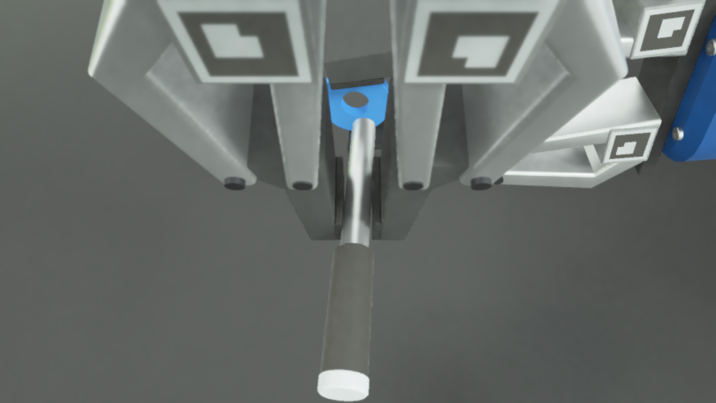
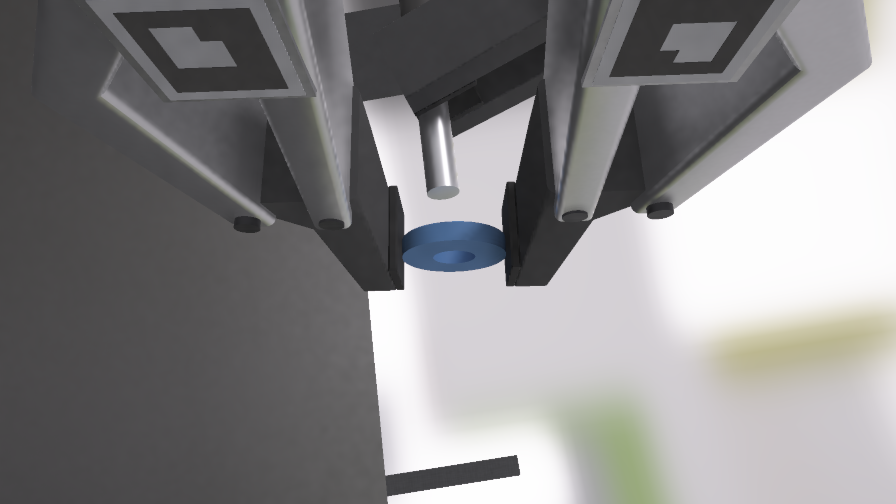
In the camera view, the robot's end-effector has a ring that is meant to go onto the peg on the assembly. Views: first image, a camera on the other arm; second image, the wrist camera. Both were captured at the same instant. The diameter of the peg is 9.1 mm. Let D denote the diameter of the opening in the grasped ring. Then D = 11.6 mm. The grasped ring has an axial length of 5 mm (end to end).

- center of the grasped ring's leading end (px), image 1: (355, 103)
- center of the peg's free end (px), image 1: (363, 126)
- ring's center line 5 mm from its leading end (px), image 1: (356, 96)
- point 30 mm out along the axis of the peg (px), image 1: (367, 77)
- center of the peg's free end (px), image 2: (443, 192)
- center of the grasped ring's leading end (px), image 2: (453, 239)
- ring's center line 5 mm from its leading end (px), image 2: (454, 256)
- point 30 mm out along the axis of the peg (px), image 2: (456, 297)
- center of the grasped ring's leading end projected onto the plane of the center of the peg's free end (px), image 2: (448, 198)
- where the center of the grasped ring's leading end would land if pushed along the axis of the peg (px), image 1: (353, 125)
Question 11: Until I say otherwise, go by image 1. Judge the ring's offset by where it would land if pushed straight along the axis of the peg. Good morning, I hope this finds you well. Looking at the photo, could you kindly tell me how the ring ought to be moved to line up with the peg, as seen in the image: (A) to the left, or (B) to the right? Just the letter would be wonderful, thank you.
B
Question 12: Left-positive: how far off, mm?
4.2 mm
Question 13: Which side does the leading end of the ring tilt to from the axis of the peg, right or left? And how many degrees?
left, 1°
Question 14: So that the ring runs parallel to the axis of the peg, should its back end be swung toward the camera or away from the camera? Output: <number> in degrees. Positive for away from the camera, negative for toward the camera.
-5
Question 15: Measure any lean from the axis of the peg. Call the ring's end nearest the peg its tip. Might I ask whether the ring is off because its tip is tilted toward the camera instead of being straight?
Yes
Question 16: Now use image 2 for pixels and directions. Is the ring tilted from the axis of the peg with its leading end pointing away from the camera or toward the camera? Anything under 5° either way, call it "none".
none
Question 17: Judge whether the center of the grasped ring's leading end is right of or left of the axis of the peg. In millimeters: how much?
right, 1.2 mm
